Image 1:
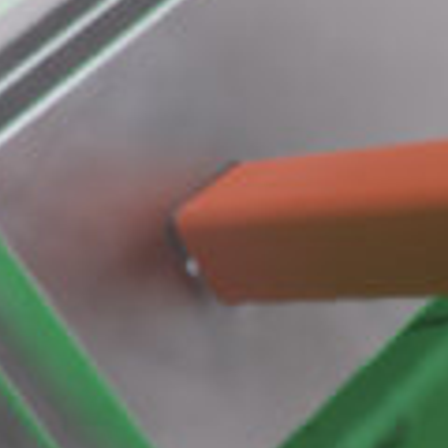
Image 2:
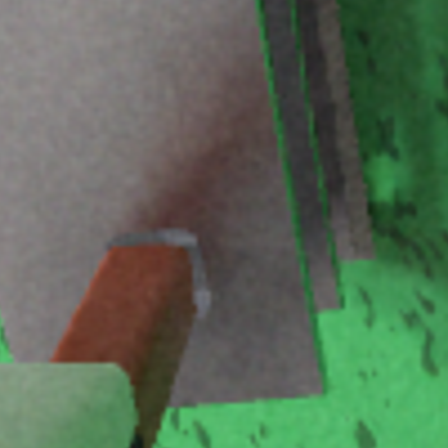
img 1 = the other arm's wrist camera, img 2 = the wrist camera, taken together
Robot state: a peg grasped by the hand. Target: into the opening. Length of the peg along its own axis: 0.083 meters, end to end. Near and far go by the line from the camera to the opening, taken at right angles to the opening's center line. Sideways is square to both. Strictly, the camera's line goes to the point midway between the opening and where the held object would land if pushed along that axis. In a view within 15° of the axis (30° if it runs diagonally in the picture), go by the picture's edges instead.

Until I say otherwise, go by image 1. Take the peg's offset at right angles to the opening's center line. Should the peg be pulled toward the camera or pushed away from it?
pushed
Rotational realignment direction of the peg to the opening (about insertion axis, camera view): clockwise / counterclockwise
counterclockwise
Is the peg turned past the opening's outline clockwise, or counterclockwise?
clockwise
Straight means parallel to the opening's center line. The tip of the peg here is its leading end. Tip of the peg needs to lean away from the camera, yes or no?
Yes
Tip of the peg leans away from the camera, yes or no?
No
